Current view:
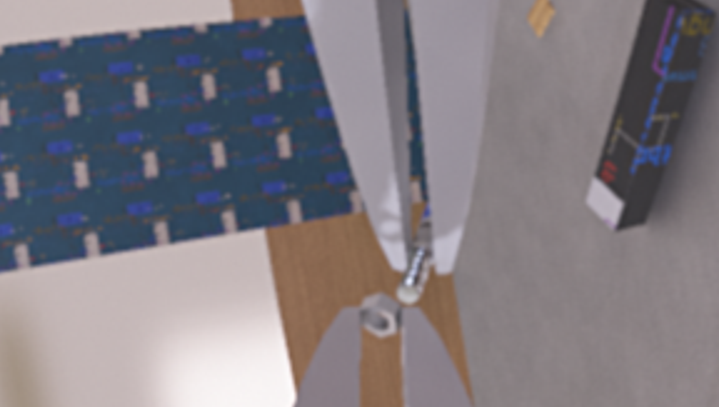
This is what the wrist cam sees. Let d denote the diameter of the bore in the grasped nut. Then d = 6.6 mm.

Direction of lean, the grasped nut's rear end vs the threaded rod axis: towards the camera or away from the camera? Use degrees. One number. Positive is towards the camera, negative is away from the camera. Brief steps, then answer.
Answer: If it were straight, the grasped nut would be seen about 38° from end-on
It's seen about 49° from end-on
Its rear end leans 49 - 38 = 11° away from the camera, so its leading end points towards the camera
Answer: -11
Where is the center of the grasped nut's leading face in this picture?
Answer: [384, 308]
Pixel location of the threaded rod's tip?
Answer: [407, 294]
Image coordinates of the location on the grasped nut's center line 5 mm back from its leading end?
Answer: [377, 321]
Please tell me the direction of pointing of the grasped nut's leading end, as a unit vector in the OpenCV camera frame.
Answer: [0.32, -0.56, 0.77]
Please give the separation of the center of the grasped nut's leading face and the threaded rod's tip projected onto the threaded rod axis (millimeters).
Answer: 8.1
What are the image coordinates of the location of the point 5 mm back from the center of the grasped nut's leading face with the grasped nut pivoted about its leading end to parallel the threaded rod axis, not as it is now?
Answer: [380, 319]
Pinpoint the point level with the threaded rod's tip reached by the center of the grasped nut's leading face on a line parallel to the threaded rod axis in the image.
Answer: [391, 290]
